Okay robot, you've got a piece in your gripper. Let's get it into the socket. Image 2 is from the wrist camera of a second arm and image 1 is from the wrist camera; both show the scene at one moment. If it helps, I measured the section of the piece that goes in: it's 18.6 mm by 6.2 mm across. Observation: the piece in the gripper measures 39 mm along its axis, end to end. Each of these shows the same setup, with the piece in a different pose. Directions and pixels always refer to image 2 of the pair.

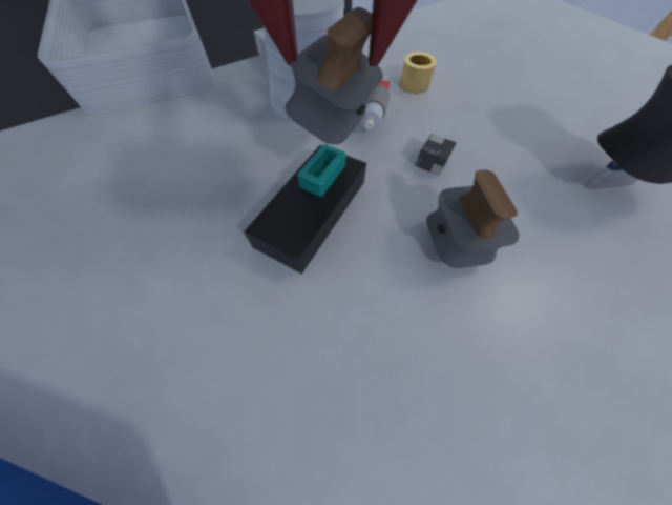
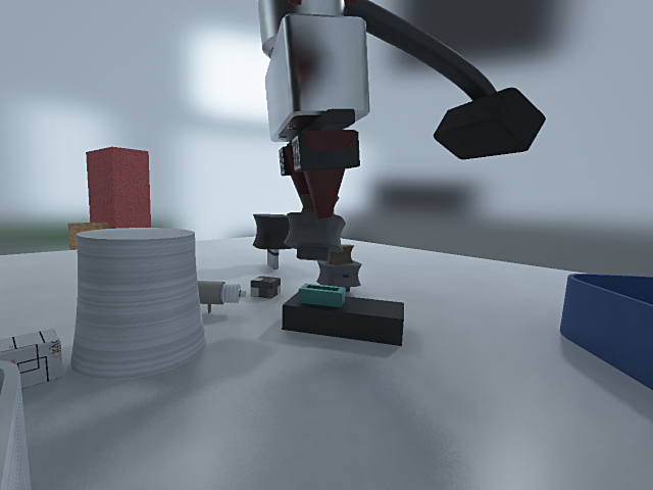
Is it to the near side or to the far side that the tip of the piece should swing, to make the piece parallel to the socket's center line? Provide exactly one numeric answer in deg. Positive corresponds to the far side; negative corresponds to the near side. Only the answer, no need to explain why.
18

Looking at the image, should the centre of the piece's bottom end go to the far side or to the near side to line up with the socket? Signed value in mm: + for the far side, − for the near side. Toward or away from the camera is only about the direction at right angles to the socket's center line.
0.7

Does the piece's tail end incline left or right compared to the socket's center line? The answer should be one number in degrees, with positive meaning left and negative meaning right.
-4

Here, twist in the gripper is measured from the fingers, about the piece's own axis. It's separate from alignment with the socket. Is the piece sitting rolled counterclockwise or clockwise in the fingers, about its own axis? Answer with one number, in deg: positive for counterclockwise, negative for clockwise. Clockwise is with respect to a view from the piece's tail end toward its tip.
-30

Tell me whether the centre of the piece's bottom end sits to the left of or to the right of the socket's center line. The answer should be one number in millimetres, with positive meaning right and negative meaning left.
-6.4

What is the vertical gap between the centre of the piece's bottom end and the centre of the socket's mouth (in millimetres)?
17.0 mm

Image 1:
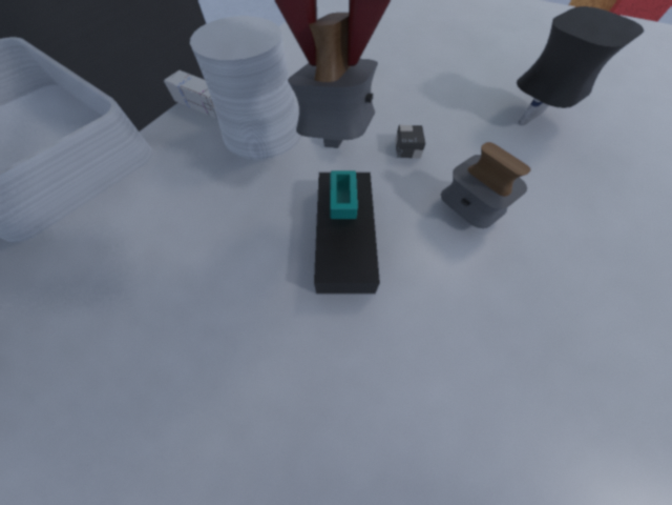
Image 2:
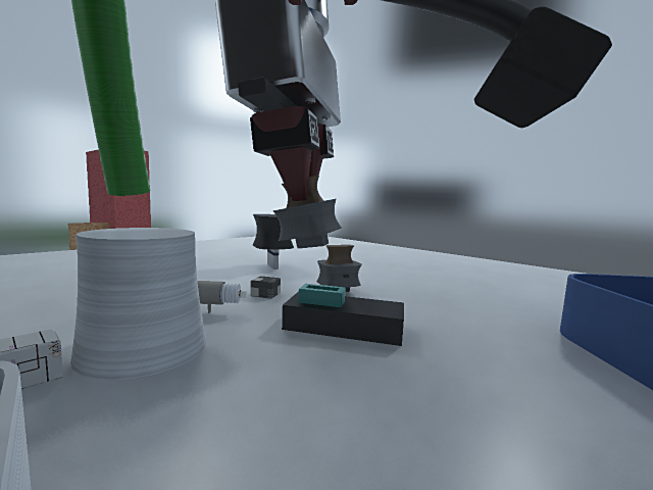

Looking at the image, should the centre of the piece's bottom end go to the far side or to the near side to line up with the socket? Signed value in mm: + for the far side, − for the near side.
1.5

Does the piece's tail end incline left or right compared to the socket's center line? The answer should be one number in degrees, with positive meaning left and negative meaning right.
13

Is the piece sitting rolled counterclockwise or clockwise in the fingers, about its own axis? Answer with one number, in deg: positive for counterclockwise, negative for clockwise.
-18

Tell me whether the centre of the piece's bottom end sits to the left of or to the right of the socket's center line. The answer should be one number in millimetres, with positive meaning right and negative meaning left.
-6.6

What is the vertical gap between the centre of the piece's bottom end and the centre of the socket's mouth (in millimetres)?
25.2 mm

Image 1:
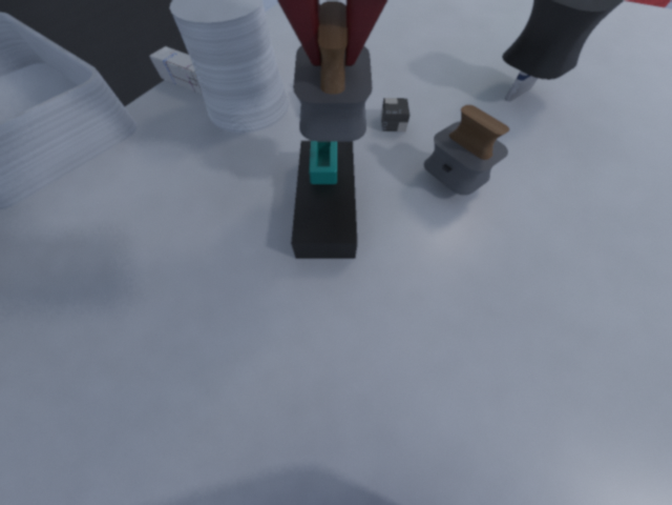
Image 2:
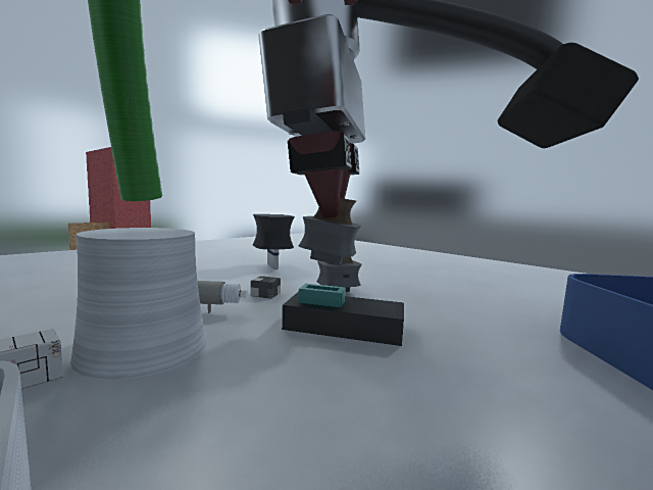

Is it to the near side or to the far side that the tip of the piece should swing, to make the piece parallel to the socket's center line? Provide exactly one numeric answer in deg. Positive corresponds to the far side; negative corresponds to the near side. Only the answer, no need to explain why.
-1

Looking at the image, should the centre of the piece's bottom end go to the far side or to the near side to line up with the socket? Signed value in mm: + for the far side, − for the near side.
-4.8

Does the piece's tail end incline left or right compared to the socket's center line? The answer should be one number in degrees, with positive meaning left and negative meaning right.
-7

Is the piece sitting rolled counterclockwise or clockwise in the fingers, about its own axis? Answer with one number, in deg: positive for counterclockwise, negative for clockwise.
0

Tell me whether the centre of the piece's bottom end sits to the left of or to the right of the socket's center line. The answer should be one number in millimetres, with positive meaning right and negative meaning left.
1.4

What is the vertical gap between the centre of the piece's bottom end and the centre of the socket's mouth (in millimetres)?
15.5 mm

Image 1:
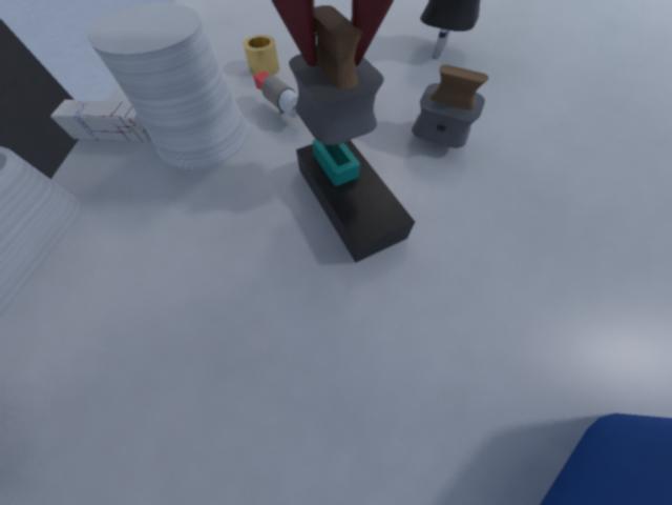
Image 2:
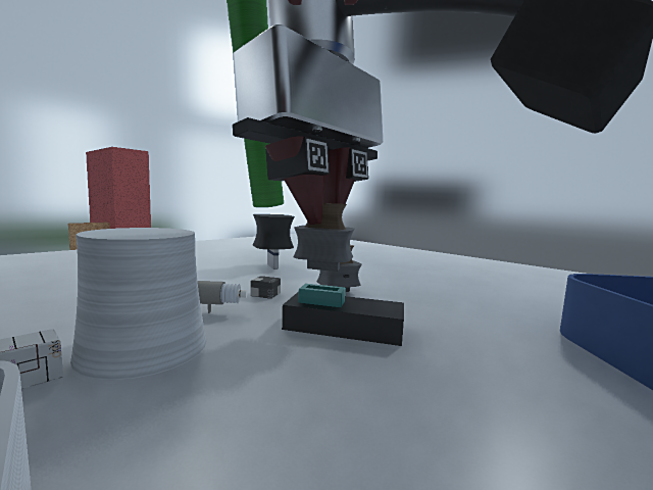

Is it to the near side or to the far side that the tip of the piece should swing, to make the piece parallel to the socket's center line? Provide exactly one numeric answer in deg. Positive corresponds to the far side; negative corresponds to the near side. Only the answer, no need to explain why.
0

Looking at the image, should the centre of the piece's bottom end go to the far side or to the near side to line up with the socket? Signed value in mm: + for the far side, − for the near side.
0.0

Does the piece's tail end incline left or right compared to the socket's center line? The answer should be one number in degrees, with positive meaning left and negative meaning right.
0

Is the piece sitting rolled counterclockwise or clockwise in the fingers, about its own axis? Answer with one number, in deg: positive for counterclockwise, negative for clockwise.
27

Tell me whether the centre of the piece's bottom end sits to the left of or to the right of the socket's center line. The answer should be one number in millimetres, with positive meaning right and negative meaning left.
0.0

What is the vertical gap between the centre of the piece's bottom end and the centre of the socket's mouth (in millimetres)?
11.5 mm

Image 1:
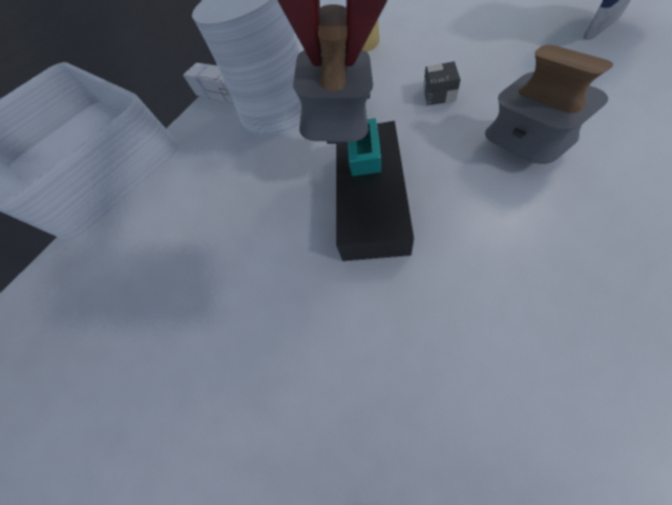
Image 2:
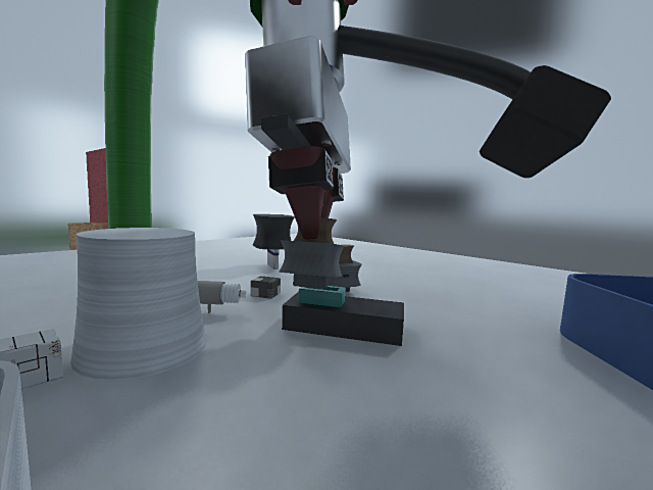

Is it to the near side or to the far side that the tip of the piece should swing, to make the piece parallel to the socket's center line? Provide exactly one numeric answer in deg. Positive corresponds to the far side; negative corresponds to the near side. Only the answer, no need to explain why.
11

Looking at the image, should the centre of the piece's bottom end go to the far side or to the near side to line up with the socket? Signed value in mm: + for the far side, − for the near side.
11.2

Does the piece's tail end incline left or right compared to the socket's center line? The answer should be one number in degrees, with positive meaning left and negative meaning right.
-2

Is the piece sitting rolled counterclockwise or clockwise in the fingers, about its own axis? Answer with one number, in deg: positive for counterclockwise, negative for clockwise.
0

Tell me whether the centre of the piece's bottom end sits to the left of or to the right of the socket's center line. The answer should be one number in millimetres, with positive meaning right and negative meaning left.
-7.2

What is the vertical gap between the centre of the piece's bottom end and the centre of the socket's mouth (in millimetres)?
3.3 mm

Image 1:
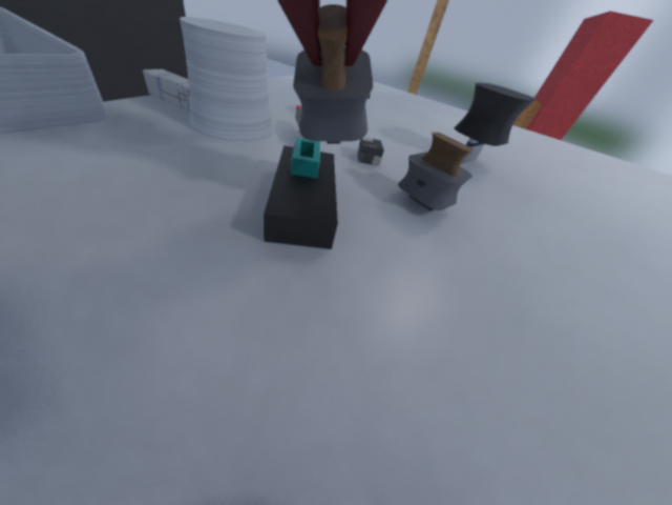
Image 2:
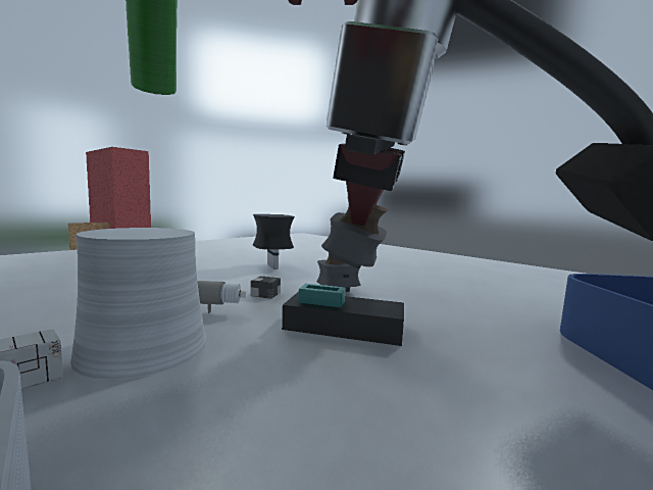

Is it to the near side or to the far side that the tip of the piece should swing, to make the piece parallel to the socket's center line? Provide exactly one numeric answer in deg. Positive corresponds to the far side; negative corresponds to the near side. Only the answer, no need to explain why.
-14

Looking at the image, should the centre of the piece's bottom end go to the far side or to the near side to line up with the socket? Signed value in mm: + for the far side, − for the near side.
-8.5

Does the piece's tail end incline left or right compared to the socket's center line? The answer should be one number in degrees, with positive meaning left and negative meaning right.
-15

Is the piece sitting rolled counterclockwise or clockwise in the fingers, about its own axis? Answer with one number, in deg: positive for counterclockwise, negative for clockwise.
0

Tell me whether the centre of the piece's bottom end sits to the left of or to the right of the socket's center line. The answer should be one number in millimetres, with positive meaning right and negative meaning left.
13.6

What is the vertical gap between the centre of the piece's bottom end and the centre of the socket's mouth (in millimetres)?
15.1 mm
